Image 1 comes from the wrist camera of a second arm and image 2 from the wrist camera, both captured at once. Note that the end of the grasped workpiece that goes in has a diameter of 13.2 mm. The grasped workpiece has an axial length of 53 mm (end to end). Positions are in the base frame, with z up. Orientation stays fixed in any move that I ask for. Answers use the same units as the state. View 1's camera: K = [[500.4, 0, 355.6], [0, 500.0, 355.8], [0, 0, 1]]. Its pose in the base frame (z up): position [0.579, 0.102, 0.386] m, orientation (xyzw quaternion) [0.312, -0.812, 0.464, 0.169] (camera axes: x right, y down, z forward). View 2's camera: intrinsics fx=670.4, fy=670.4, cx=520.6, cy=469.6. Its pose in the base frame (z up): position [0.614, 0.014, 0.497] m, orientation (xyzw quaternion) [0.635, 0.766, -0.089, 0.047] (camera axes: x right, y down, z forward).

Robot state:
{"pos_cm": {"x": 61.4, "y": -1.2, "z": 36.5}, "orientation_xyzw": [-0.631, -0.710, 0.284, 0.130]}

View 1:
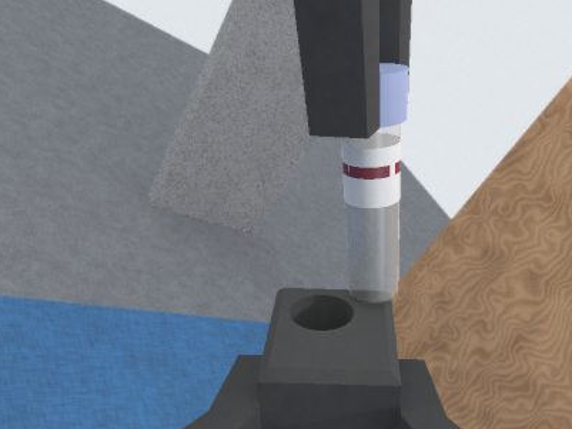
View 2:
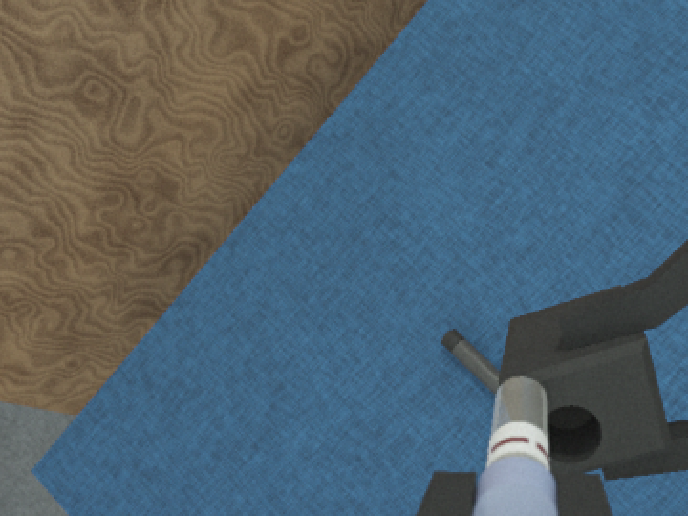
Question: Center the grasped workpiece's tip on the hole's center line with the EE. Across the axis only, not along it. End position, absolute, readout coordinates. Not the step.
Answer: {"x": 62.0, "y": 0.1, "z": 35.8}
